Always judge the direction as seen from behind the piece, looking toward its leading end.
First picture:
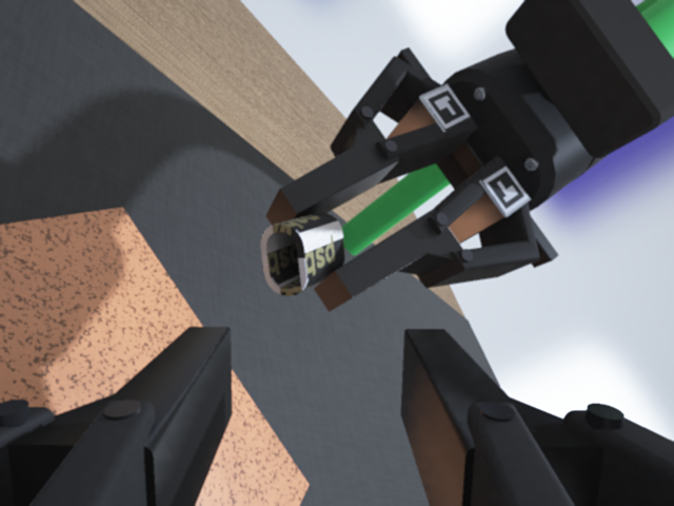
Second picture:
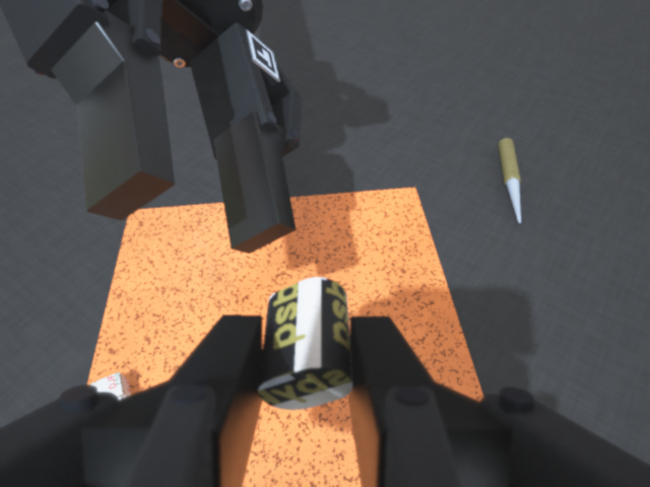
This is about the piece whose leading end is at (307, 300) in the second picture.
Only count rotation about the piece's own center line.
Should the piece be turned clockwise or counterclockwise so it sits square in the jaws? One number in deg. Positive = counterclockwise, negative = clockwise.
-32
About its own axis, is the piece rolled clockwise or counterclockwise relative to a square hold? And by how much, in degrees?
counterclockwise, 32 deg
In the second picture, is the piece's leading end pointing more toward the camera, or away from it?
away
